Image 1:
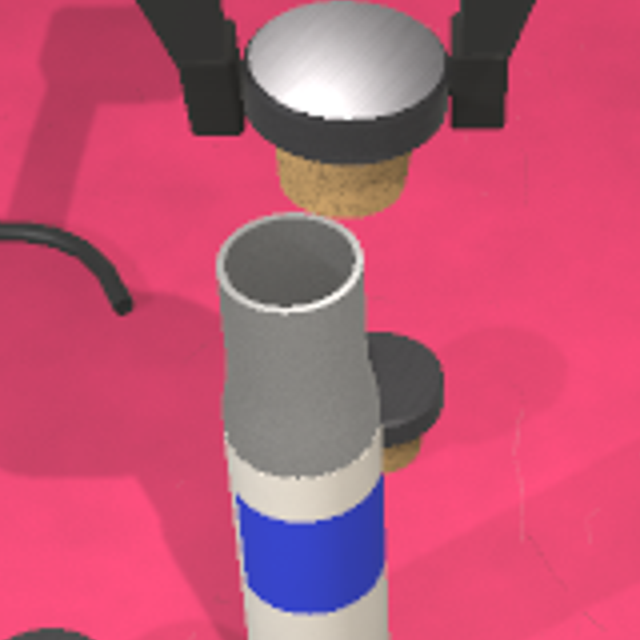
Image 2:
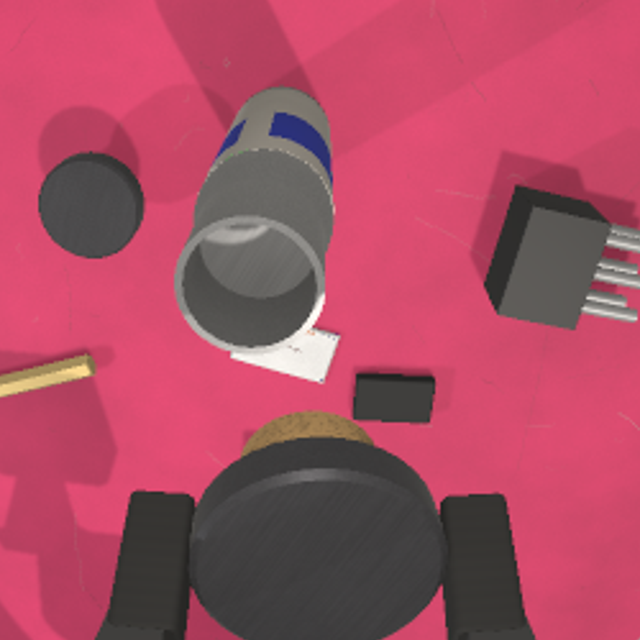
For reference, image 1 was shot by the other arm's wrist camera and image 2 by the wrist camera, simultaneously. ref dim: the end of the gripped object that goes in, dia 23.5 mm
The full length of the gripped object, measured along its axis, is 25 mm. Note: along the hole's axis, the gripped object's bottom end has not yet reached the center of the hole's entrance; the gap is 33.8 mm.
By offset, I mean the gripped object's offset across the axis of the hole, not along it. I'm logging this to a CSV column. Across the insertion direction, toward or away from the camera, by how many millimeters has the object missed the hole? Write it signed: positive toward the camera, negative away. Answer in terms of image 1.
16.8

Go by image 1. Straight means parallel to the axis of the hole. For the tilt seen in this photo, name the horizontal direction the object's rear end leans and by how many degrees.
Right, 4°

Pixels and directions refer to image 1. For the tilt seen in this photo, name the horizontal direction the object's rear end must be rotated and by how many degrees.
Left, 4°
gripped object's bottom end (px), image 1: (342,176)
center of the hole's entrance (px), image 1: (289,261)
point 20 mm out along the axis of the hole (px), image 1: (283,178)
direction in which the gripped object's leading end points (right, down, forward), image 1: [-0.03, 0.75, 0.65]
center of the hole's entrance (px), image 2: (249,287)
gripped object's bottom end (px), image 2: (309,469)
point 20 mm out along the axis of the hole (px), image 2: (239,335)
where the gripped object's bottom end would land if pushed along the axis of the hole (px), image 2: (312,367)
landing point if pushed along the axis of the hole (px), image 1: (350,321)

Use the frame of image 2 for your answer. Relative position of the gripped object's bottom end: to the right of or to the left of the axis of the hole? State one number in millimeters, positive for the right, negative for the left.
12.9

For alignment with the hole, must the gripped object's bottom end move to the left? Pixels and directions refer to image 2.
yes
